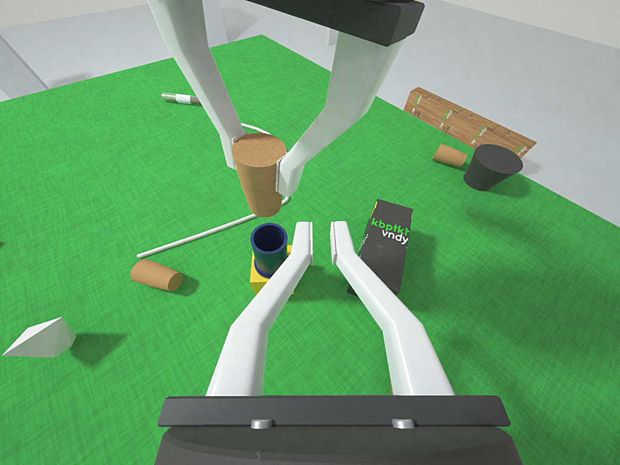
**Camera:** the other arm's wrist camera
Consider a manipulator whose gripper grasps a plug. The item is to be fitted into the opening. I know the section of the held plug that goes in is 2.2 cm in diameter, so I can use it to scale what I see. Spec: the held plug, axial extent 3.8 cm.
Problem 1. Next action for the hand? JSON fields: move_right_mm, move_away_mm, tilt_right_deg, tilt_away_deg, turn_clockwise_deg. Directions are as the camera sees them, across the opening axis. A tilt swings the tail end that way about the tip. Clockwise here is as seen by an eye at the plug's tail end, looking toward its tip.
{"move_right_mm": 0.1, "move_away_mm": 0.0, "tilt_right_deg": 0, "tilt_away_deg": 0, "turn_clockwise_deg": 0}
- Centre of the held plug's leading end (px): (265, 204)
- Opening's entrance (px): (269, 237)
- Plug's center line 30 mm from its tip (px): (261, 164)
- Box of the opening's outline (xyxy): [253, 225, 284, 251]
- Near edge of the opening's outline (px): (270, 251)
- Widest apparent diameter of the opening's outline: 31 px
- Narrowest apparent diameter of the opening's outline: 26 px
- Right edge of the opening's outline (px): (284, 236)
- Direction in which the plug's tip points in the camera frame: [-0.10, 0.53, 0.84]
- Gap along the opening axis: 37.6 mm
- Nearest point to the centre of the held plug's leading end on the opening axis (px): (265, 204)
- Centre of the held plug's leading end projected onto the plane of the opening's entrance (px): (269, 237)
